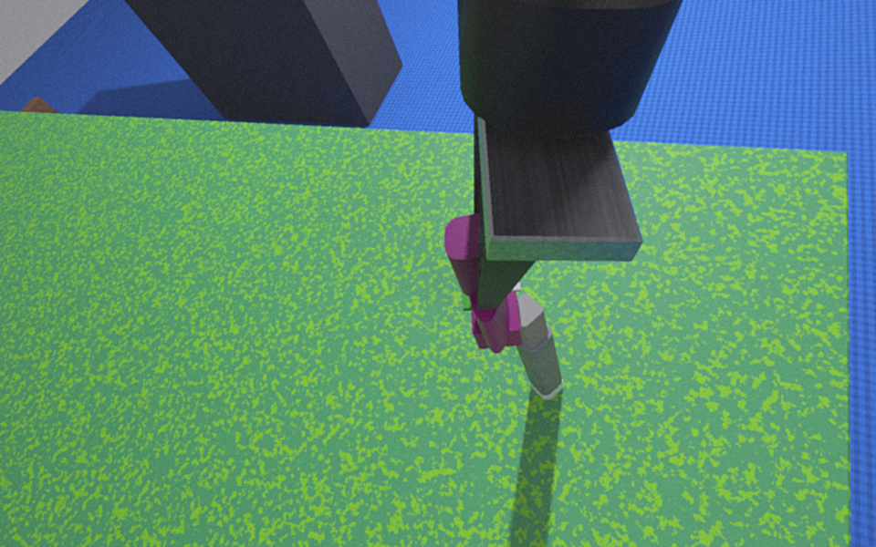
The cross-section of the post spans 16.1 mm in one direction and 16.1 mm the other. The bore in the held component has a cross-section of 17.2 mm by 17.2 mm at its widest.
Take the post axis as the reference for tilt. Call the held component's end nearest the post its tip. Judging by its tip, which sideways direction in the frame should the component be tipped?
Right
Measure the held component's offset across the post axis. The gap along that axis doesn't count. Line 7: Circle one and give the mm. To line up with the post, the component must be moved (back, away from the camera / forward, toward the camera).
Back, away from the camera, 19.8 mm
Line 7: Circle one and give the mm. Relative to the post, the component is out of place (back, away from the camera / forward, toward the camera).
Forward, toward the camera, 19.8 mm
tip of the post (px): (524, 309)
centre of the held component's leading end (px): (499, 327)
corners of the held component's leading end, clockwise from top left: (476, 310), (519, 305), (523, 345), (478, 349)
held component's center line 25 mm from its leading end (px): (491, 303)
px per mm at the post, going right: 1.8
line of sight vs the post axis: 27°
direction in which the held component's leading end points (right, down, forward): [0.24, 0.51, 0.82]
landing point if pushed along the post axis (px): (509, 350)
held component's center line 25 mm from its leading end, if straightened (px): (489, 303)
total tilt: 3°
